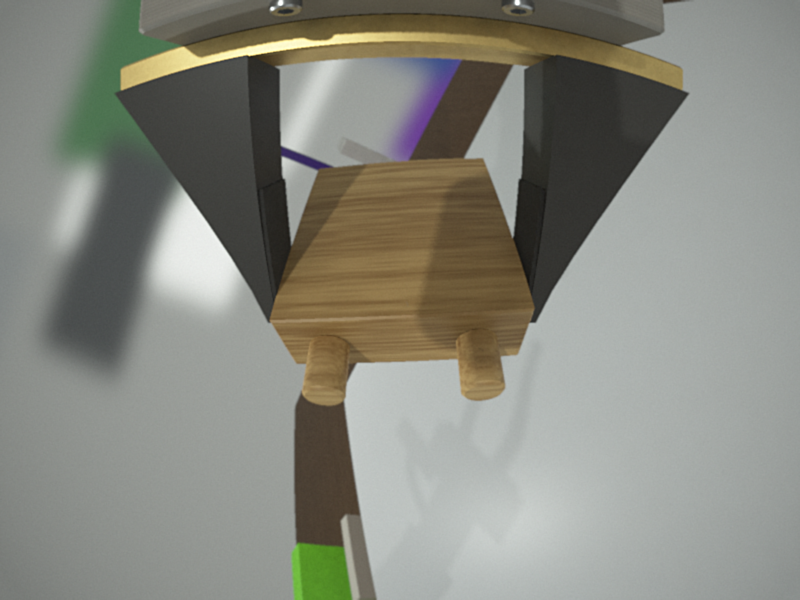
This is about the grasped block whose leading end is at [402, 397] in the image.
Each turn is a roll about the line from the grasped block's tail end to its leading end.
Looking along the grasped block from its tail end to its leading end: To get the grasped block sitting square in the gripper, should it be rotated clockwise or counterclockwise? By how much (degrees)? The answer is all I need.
Counterclockwise, 4°
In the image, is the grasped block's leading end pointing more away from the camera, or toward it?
Toward
